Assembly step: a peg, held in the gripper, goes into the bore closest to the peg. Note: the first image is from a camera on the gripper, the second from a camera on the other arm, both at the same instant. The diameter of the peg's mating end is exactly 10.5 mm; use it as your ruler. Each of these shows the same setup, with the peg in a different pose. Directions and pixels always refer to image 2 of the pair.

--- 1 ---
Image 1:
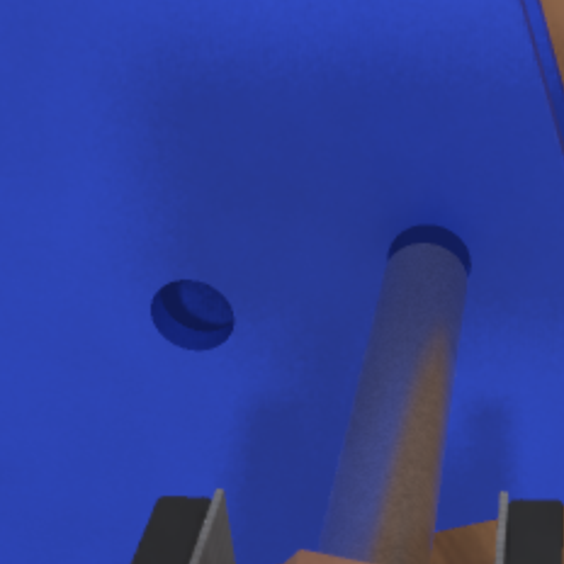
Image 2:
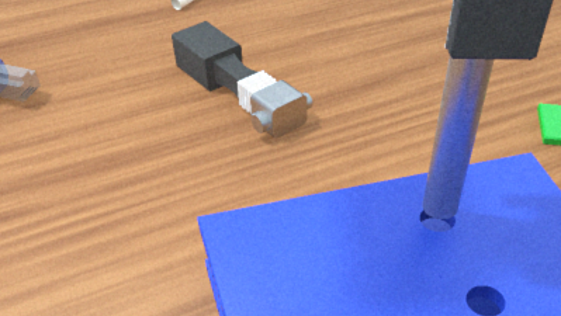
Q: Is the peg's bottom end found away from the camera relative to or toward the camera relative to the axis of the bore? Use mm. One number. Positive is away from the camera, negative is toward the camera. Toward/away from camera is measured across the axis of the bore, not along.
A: 0.0

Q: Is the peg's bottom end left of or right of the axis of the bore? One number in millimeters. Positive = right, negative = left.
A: 0.0

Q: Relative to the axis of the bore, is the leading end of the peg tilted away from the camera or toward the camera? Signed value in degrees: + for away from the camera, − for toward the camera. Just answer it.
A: 0
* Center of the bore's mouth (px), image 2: x=437, y=218
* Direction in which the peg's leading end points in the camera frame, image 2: [-0.06, 0.62, 0.78]

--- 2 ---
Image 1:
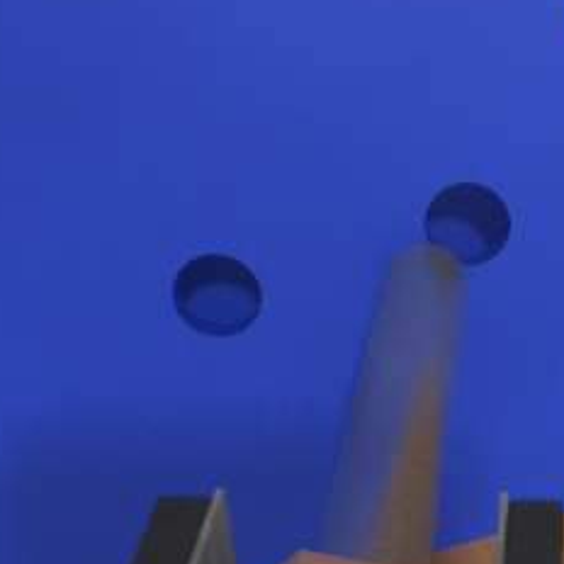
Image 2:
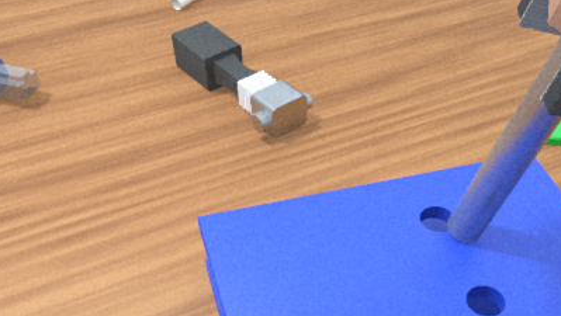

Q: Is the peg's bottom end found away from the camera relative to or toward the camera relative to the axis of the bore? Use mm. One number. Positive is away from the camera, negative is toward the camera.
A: -3.1

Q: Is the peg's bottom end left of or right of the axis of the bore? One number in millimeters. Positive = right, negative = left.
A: 8.1

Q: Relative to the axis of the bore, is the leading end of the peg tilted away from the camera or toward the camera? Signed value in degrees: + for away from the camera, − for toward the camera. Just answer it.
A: 2
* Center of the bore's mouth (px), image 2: x=437, y=218
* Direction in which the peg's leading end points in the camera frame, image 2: [-0.27, 0.52, 0.81]
